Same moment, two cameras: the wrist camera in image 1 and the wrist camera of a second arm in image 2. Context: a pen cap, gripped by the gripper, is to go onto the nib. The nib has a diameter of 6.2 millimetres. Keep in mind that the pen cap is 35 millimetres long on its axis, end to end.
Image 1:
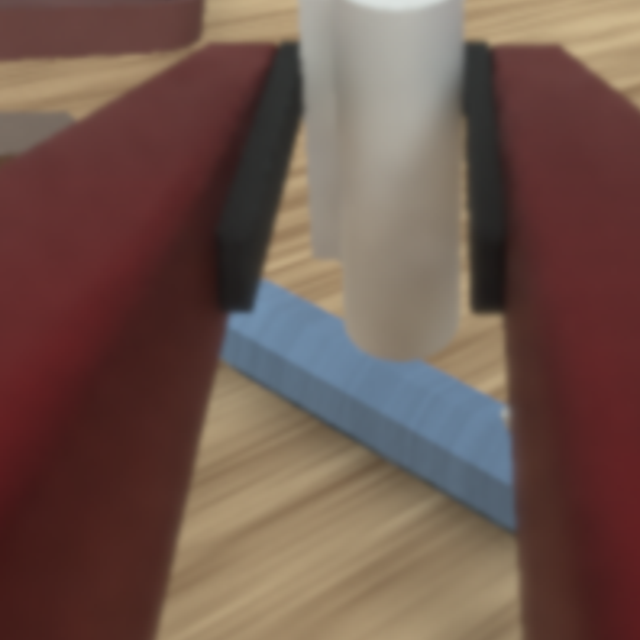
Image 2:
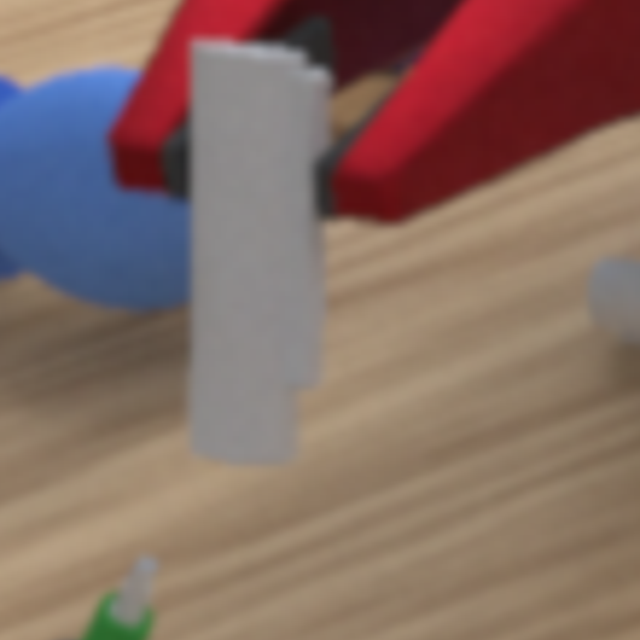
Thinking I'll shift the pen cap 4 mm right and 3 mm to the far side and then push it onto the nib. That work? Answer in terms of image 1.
No. Swing the pen cap's tail end 20.8° left and 25.5° to the far side, pivoting on its leading end. Then make that move, and push it straight on.
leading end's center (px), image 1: (401, 319)
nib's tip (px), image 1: (510, 409)
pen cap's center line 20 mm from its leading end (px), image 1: (399, 134)
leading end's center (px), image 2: (244, 455)
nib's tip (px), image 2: (147, 564)
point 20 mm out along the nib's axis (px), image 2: (215, 405)
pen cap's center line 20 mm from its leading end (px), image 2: (247, 230)
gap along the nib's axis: 14 mm
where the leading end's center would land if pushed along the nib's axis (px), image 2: (196, 562)
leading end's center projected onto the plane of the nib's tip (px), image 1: (477, 451)
